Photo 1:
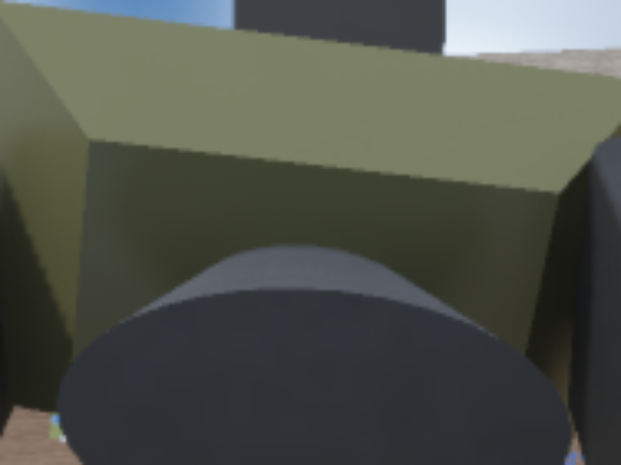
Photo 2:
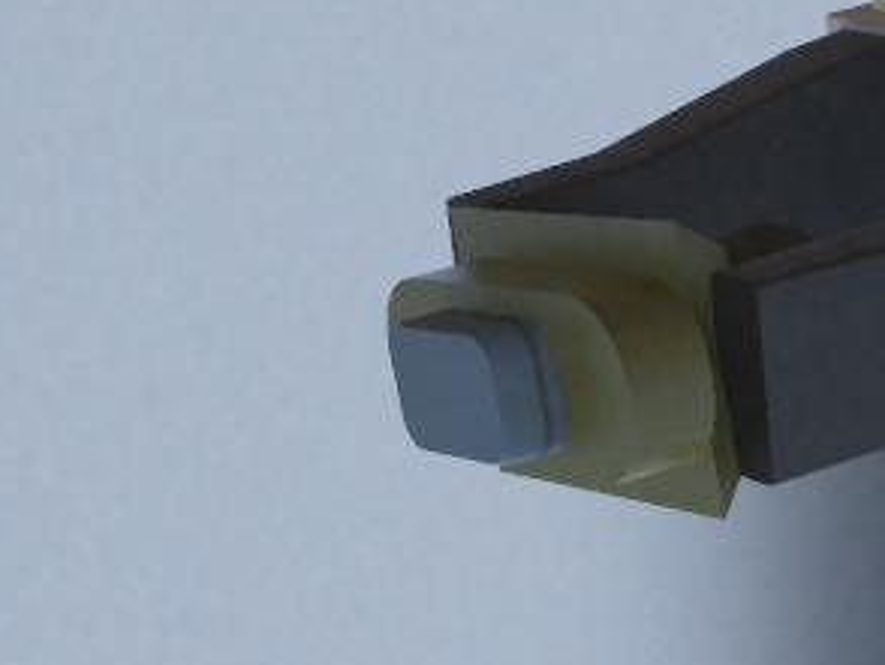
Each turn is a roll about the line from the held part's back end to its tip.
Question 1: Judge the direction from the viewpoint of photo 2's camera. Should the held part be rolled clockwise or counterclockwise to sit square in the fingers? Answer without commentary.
clockwise
